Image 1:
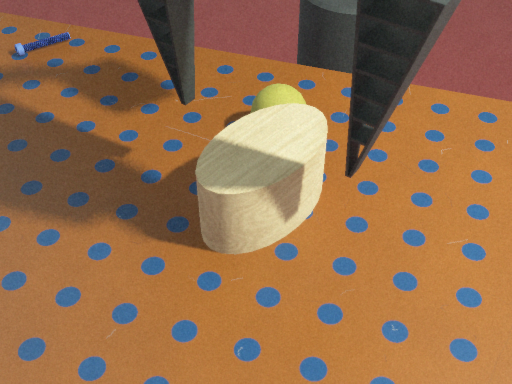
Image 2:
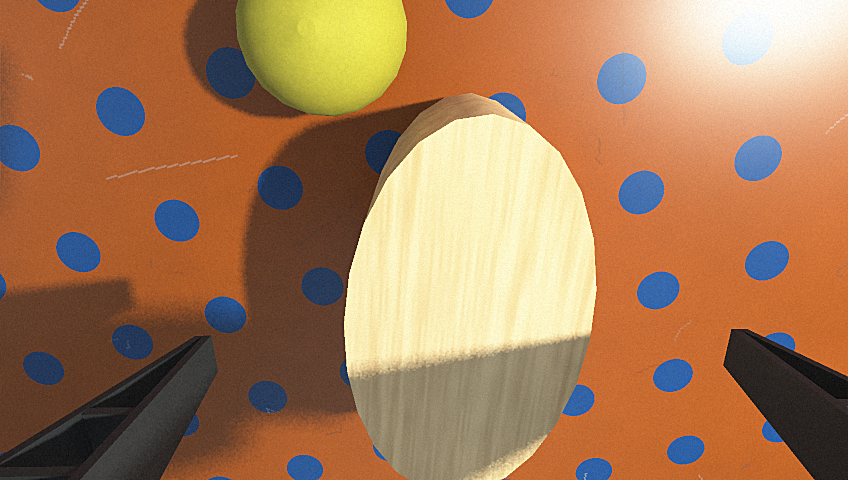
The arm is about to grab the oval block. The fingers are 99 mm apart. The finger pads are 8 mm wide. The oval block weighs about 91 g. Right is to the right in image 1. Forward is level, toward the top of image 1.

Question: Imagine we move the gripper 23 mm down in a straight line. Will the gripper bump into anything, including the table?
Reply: No
